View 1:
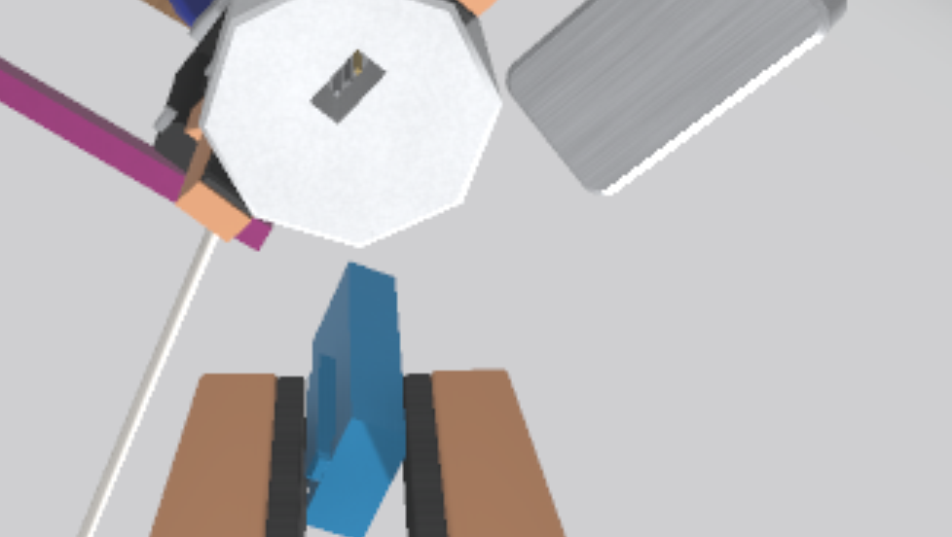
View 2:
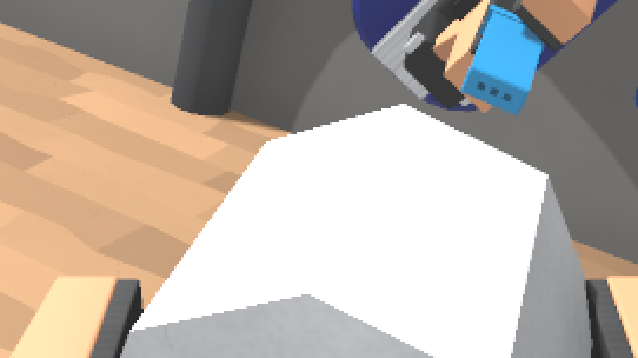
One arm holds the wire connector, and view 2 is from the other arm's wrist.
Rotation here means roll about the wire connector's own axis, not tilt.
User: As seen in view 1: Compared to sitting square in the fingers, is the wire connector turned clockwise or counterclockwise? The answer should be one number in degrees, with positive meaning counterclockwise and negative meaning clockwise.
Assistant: -22
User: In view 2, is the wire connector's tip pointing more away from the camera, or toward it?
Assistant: toward
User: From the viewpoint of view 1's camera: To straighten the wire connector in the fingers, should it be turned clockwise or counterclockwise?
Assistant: counterclockwise
